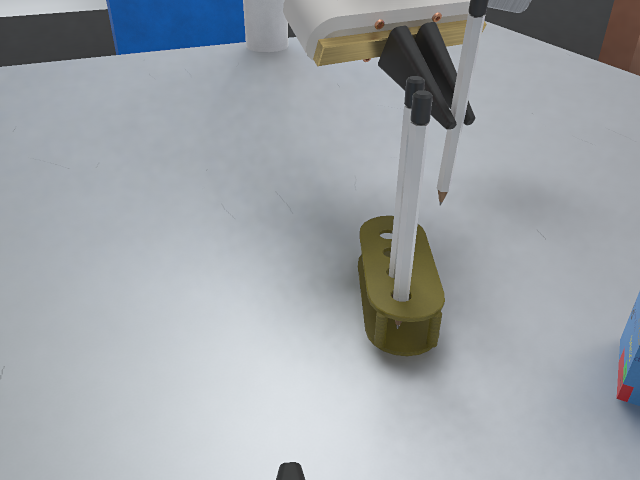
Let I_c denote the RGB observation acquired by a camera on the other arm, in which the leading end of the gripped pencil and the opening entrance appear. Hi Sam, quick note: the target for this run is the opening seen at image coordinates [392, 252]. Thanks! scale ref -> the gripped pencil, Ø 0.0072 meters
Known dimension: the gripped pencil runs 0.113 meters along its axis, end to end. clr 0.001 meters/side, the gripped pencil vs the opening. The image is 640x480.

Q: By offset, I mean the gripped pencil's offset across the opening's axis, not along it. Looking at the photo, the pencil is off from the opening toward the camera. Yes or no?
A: No
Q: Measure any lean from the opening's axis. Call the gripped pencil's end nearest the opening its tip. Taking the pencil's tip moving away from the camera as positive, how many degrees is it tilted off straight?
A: 10°
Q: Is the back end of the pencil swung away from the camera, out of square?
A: No
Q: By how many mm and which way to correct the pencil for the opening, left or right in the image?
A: 21.3 mm left
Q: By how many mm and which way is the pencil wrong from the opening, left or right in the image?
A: 21.3 mm right
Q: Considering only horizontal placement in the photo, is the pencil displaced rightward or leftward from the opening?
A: It's displaced rightward.
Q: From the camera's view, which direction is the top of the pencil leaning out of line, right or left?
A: Right
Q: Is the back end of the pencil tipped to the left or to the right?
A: right
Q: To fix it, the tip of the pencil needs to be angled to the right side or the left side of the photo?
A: It needs to be angled to the right side.
